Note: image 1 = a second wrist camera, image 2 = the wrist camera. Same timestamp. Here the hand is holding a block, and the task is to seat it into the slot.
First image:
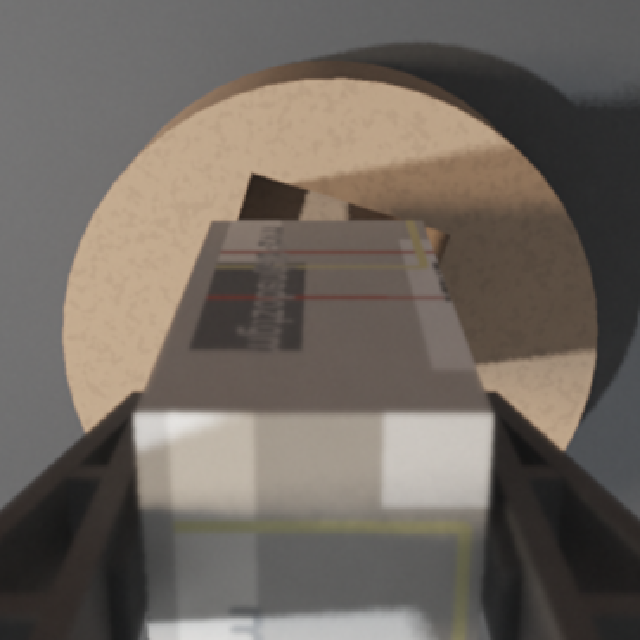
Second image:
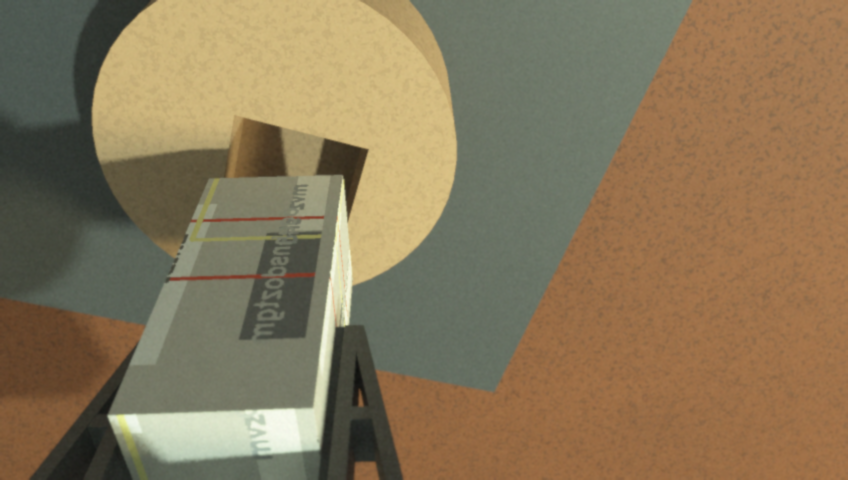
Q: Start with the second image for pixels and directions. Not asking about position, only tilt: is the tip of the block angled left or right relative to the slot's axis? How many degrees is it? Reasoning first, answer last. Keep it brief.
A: Tip at (284, 231)
50 mm back along its center line: (247, 393)
If it were straight, that would be at (245, 393)
The difference has a component of 1.3 px right
At about 5.86 px/mm, that's 1.3 / 5.86 = 0.2 mm
Its tail end leans asin(0.2 / 50) = 0° that way
Answer: 0°
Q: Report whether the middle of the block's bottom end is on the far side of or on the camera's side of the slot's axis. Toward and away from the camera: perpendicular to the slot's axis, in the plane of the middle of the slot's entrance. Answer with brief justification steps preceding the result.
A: The second image: tip at (284, 231), slot at (290, 188)
The first image: tip at (316, 319), slot at (320, 299)
Let g be the gap along the axis, d the offset away from the second image's camera, and s the offset to the right in the second image
s ≈ 1.1 mm
In the second image it looks 9.9 mm out along the axis: 0.53 g + 0.85 d = 9.9
In the first image it looks 2.9 mm out along the axis: 0.3 g - 0.9 d - 0.31 s = 2.9
Solving: g = 15.9 mm, d = 1.7 mm
Answer: Far side
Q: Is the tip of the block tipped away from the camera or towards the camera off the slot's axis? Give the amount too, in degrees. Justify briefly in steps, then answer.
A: Tip at (284, 231)
50 mm back along its center line: (247, 393)
If it were straight, that would be at (245, 393)
The difference has a component of 1.0 px towards the camera
At about 3.96 px/mm, that's 1.0 / 3.96 = 0.3 mm
Its tail end leans asin(0.3 / 50) = 0° that way
Answer: 0°
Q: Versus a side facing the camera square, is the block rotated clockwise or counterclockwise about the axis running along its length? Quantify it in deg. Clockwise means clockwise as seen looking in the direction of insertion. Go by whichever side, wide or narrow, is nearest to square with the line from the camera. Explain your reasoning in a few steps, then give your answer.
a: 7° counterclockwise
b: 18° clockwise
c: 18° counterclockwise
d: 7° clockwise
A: Across its tip, its midline runs from (221, 233) to (347, 229)
Square to the camera, that would run from (220, 217) to (346, 245)
So it's rolled about 18° counterclockwise
Answer: c
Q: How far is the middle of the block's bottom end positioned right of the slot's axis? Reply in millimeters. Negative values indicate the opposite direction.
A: 1.1
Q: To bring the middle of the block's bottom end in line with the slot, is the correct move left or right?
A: Left
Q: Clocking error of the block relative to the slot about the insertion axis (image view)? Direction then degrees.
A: CCW 18 deg
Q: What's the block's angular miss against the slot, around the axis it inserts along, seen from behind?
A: 18 degrees counterclockwise
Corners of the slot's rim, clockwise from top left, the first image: (251, 172), (450, 234), (383, 416), (195, 361)
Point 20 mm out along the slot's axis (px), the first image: (320, 341)
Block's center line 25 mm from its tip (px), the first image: (316, 385)
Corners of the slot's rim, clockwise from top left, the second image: (234, 114), (369, 149), (339, 253), (215, 225)
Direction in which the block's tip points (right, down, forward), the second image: [-0.04, -0.57, 0.82]
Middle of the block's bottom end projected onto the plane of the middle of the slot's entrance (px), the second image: (293, 195)
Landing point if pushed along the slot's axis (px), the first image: (316, 287)
